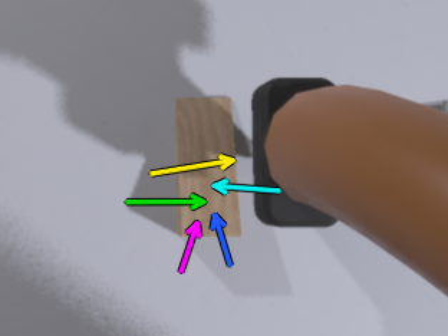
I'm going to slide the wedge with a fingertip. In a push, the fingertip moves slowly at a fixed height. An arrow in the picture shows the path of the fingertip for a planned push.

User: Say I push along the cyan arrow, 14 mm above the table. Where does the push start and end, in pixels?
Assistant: From (278, 190) to (214, 185)

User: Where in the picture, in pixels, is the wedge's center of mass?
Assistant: (206, 184)

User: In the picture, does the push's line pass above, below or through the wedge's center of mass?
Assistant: Through it

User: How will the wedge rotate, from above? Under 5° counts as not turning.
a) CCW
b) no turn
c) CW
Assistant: b
